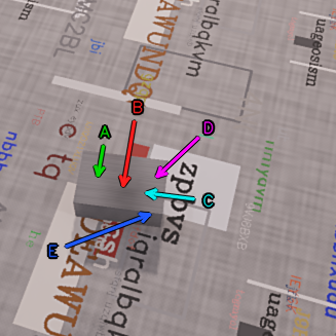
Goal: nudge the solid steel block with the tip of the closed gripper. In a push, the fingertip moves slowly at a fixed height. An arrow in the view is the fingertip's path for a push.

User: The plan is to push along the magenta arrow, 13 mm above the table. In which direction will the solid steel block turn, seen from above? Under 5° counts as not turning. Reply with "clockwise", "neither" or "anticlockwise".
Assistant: clockwise
